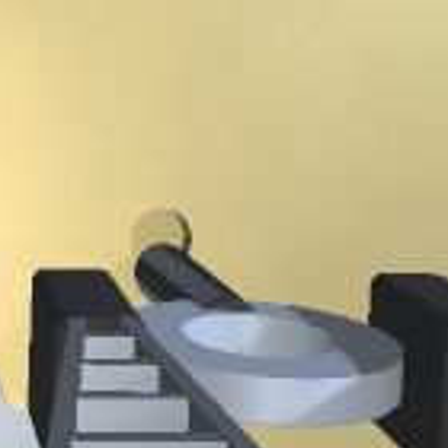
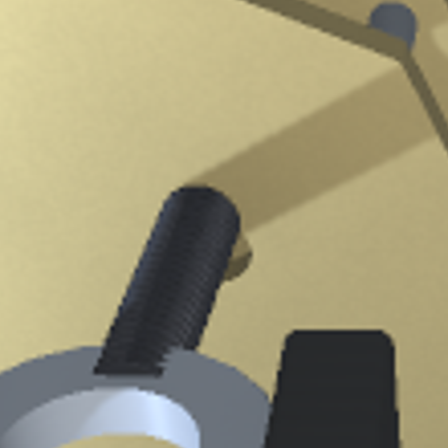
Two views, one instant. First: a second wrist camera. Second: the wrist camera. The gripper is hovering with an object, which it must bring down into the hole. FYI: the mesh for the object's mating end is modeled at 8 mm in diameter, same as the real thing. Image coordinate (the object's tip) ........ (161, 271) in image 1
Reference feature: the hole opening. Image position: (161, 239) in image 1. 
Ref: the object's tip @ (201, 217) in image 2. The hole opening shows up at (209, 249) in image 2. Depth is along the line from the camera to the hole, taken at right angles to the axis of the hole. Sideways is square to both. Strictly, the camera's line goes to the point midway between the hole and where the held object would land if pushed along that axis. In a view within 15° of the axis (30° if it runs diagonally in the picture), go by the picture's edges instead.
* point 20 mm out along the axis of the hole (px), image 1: (205, 262)
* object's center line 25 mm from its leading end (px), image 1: (218, 322)
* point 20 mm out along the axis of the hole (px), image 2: (165, 383)
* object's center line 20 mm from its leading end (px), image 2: (154, 338)
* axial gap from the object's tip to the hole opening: 0.4 mm
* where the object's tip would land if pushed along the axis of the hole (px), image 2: (202, 215)
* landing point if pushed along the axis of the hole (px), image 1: (161, 270)
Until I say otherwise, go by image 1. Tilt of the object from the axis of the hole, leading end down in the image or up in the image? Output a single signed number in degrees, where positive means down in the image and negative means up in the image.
-4
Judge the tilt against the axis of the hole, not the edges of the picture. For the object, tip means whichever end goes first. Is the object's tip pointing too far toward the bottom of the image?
No
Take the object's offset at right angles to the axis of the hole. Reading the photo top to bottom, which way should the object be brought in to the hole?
Toward the top
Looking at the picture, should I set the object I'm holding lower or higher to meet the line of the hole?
higher
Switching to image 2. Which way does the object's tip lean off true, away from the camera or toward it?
Away
